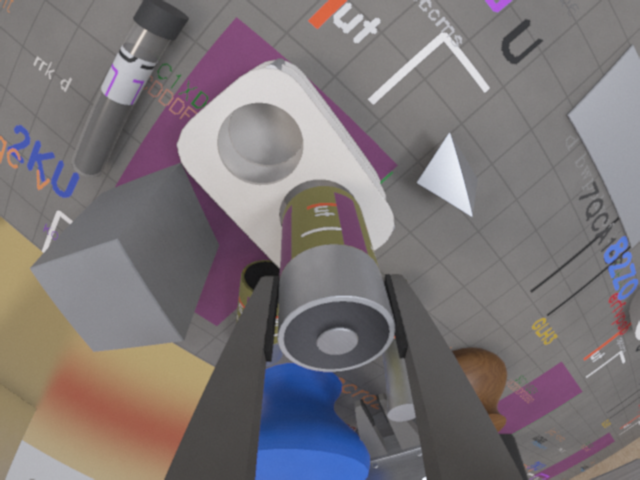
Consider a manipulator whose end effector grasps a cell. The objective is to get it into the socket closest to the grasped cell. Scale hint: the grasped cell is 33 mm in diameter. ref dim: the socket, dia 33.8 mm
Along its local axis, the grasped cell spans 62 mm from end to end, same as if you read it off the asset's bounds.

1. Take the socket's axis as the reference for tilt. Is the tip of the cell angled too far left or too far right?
Too far left

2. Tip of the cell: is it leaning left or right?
Left.

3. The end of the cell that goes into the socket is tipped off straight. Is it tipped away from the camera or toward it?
toward

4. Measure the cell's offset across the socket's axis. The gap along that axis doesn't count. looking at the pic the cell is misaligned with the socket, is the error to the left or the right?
to the right

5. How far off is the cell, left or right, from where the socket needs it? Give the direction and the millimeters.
1.3 mm right
